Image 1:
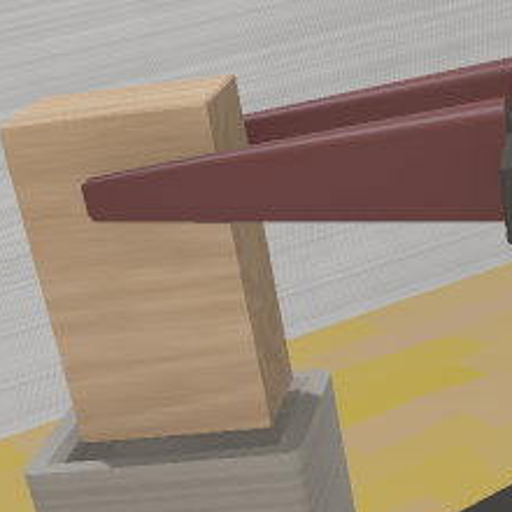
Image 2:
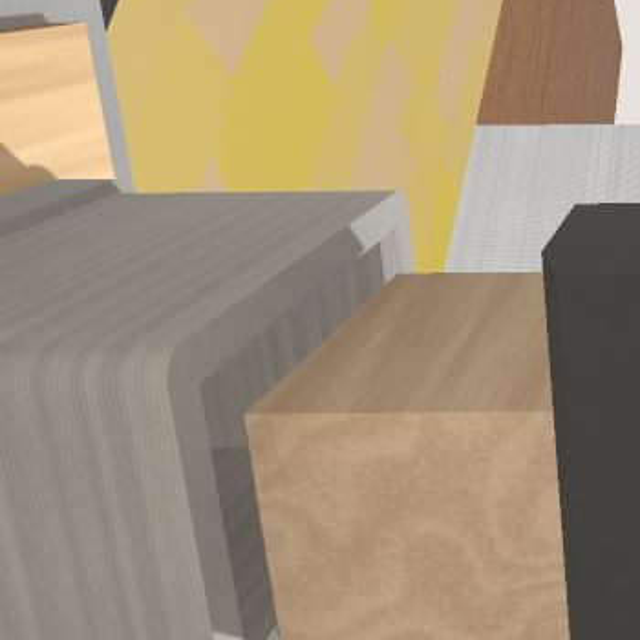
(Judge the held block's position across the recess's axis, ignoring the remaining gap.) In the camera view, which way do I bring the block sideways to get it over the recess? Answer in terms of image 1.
To the left
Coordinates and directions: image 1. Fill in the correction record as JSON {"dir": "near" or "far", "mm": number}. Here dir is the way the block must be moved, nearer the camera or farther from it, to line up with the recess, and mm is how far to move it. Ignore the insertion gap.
{"dir": "far", "mm": 1}
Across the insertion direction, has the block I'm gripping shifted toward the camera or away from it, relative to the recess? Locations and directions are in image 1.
It has shifted toward the camera.
